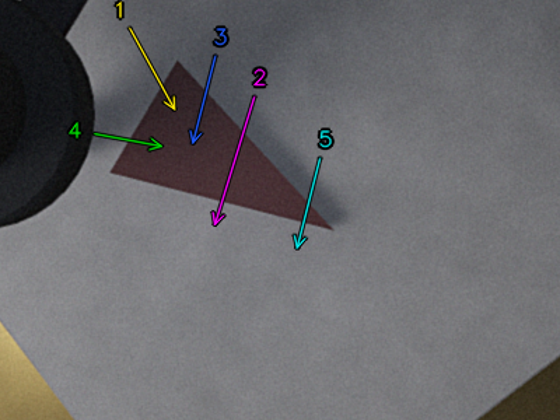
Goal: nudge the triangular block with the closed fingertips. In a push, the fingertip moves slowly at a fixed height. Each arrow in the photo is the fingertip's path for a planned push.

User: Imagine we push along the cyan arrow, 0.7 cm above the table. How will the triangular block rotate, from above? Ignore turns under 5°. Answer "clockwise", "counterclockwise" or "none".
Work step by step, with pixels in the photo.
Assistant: The push goes from [320, 158] to [297, 247].
In the photo, it goes mostly down.
The center of mass is at [207, 154].
The push's line passes right of the center of mass.
Pushing down, right of the center of mass, turns it clockwise.
Answer: clockwise
